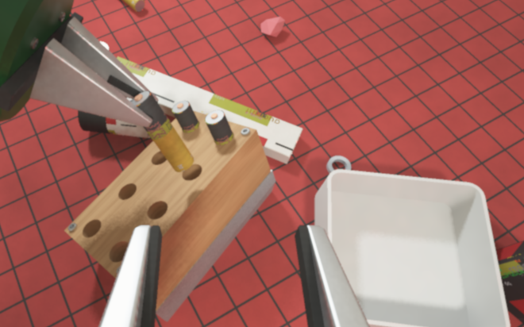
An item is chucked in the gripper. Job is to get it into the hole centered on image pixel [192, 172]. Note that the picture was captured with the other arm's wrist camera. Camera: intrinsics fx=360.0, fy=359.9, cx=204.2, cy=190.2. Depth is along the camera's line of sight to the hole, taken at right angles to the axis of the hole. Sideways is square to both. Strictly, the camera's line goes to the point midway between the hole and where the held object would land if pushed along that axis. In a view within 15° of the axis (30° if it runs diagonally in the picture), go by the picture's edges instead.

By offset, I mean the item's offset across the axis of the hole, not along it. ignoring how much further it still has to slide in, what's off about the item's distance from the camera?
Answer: it's too close
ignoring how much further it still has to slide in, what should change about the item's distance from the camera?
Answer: make it farther
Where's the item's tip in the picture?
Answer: (184, 164)
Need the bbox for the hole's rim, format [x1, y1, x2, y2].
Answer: [182, 164, 202, 180]
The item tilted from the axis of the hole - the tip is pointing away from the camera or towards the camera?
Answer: Towards
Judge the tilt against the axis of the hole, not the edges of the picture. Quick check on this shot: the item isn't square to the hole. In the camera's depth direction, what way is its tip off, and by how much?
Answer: Toward the camera, 9°
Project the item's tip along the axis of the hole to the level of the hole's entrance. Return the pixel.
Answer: (196, 184)
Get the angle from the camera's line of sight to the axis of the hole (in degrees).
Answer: 48°
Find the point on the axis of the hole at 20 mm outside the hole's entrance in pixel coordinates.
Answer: (180, 152)
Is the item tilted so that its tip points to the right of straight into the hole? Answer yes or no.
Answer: yes
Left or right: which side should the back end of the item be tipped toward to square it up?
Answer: Right
